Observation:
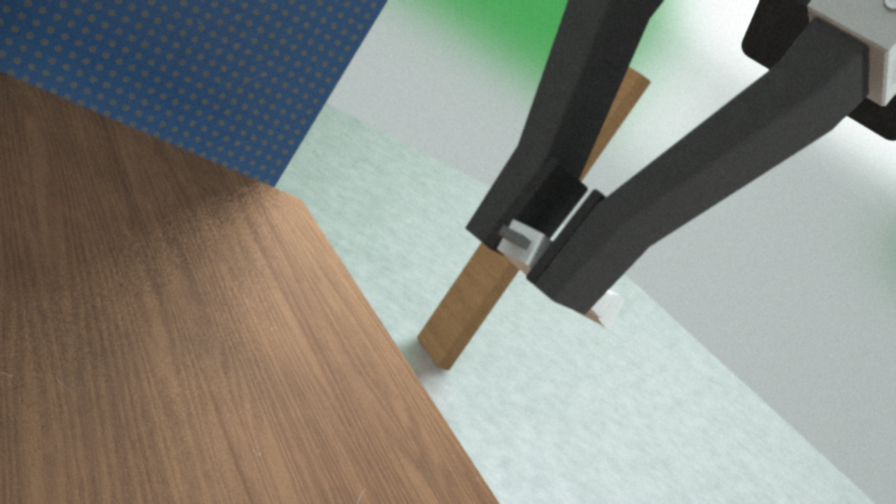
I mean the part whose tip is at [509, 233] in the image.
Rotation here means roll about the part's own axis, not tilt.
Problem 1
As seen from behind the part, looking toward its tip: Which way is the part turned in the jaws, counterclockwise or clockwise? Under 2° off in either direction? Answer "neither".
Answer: Clockwise

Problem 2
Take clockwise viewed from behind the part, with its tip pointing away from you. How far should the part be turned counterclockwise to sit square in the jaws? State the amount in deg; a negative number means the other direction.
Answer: +11
